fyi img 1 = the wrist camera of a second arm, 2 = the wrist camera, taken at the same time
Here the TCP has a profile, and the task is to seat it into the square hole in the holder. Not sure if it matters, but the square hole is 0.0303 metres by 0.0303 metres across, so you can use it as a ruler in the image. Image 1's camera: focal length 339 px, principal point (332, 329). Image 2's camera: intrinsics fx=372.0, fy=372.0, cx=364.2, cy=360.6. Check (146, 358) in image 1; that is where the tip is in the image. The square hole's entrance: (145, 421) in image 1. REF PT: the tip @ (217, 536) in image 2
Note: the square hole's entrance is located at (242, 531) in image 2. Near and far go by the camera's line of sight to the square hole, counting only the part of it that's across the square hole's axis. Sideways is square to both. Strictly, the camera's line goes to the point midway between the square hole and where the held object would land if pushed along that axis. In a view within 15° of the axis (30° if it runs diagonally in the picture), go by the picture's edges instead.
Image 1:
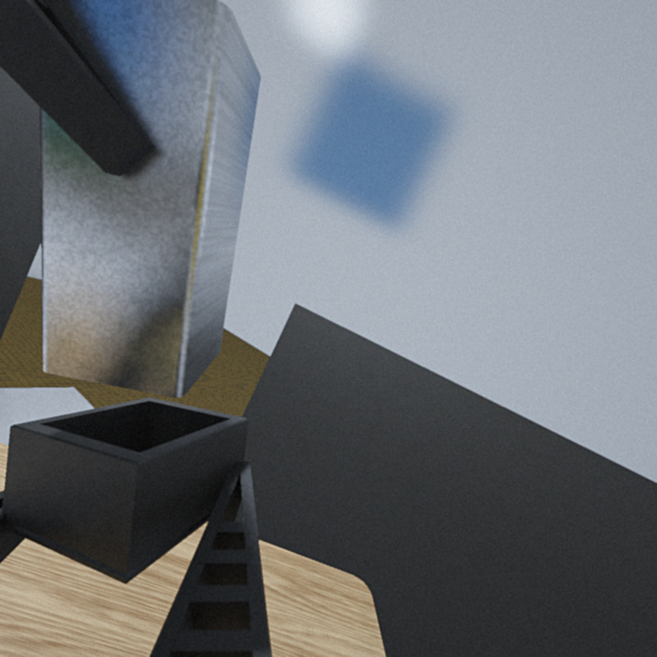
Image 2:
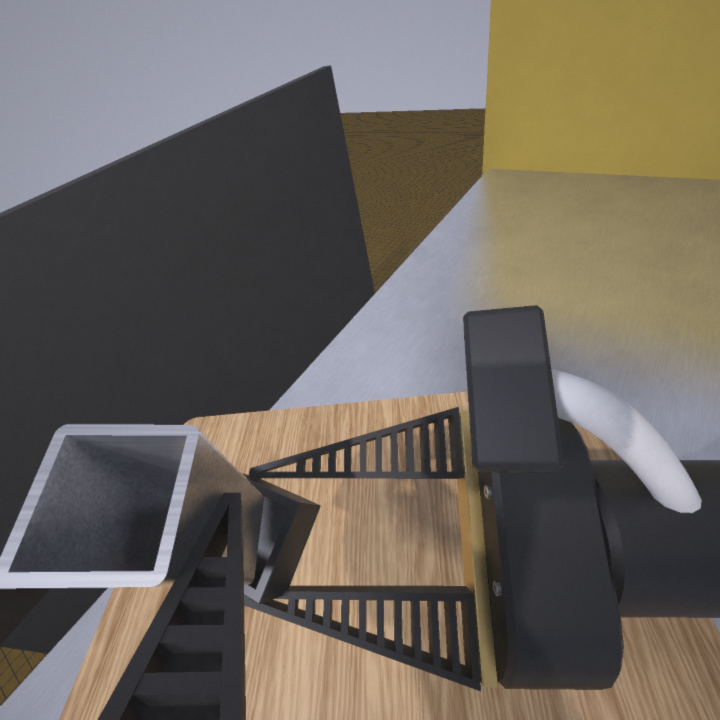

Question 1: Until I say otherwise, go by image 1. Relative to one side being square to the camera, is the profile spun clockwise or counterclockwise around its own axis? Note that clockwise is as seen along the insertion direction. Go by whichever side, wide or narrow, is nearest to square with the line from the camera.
Clockwise
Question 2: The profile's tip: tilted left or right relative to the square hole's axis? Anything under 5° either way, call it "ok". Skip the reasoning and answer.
ok
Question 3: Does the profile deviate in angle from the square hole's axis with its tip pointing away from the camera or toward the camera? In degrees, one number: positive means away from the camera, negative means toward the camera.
+18.0
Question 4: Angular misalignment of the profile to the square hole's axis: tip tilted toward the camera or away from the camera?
Away
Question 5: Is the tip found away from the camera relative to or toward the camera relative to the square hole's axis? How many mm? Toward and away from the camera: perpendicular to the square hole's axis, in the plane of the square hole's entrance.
Away, 0.8 mm
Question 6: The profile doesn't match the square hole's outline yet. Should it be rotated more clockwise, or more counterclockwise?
It should be rotated more clockwise.
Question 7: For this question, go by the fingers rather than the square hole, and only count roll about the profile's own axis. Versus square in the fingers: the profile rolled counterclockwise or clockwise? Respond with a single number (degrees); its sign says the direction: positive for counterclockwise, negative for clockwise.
0.0
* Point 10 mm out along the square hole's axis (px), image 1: (149, 382)
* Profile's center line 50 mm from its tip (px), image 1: (163, 147)
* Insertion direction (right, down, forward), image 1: [-0.10, 0.99, 0.01]
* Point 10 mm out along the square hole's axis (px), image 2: (227, 532)
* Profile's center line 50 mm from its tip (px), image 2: (155, 514)
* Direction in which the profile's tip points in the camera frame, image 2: [-0.04, 0.51, 0.86]
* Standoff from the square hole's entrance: 15.9 mm
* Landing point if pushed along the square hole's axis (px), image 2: (241, 535)
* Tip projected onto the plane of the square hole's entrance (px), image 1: (140, 420)
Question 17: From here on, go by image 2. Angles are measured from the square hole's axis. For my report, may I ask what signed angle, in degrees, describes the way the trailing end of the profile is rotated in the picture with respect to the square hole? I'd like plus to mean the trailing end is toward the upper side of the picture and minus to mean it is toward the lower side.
+6.4°
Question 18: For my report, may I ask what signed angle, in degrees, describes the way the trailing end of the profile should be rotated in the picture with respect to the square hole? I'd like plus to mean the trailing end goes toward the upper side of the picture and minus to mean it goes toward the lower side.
-6.4°
